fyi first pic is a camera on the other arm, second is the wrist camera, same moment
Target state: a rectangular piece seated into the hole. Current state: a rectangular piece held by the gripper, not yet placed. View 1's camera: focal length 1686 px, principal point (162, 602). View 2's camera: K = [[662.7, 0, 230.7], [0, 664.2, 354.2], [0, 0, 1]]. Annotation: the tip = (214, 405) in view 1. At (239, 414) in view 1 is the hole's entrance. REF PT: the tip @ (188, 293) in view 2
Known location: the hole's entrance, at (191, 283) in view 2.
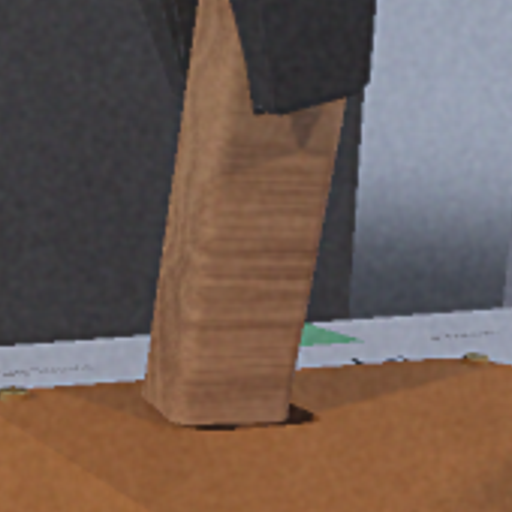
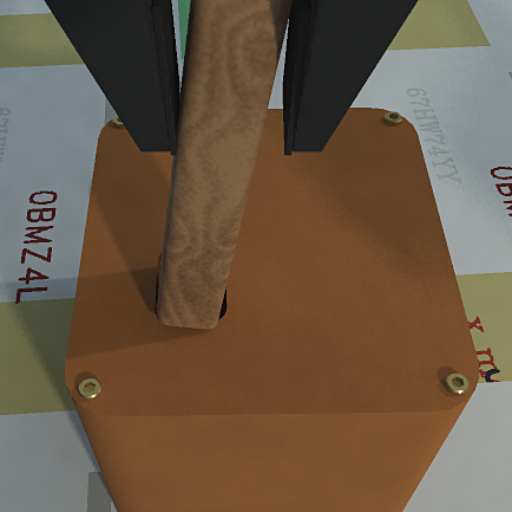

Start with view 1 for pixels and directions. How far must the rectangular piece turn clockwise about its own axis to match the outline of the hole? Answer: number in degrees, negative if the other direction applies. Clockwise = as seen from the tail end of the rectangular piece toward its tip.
-1
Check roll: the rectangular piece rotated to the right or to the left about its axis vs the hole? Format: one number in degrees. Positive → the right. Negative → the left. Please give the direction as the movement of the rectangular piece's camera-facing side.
-1
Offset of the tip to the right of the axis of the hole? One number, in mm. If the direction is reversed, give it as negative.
-4
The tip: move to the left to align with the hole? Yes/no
no
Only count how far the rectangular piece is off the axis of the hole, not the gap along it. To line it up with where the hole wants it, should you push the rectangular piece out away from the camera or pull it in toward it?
Push out
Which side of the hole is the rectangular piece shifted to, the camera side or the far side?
The camera side, 1 mm.
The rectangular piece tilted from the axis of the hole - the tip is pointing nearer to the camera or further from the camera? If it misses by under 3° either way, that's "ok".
further
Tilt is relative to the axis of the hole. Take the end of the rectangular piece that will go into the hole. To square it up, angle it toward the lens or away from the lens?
Toward the lens
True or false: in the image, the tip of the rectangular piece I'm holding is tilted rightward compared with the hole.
False
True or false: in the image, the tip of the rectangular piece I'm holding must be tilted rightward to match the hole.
True
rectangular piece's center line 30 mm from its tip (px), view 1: (250, 186)
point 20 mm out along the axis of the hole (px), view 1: (246, 267)
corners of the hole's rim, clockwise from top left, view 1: (149, 408), (277, 397), (331, 421), (197, 433)
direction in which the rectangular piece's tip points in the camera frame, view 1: [-0.14, 0.88, 0.45]
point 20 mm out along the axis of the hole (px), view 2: (185, 213)
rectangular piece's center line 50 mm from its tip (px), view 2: (226, 66)
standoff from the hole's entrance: 1 mm
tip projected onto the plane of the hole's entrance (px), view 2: (189, 297)
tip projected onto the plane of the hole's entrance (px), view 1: (213, 416)
